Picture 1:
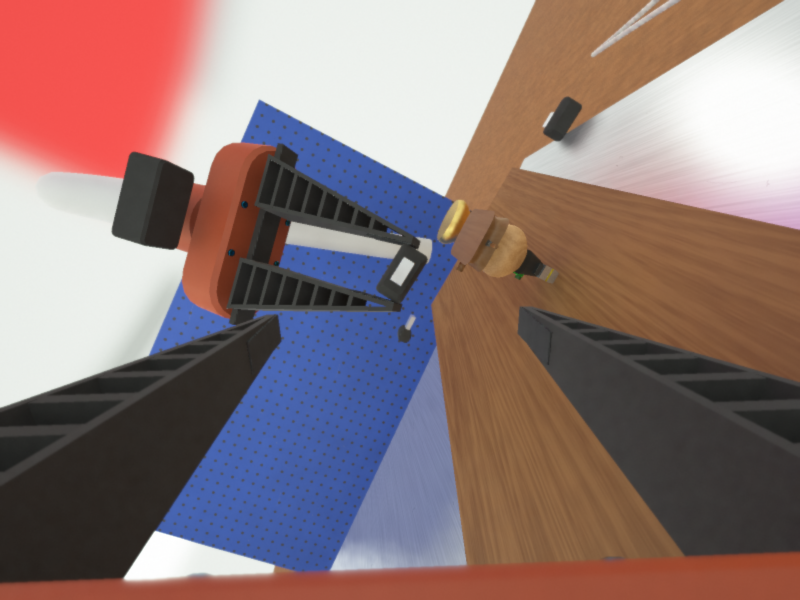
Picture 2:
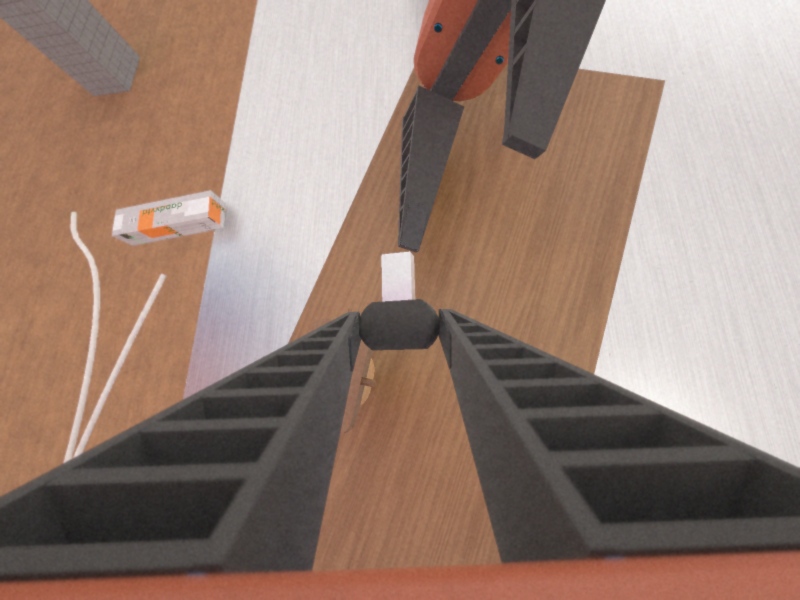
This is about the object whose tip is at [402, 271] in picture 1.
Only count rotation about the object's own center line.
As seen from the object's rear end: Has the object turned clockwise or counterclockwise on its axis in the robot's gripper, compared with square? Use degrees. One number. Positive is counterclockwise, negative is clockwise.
16
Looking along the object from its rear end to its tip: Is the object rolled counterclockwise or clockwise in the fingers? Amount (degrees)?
16° counterclockwise
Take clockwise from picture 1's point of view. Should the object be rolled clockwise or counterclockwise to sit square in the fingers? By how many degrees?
16° counterclockwise
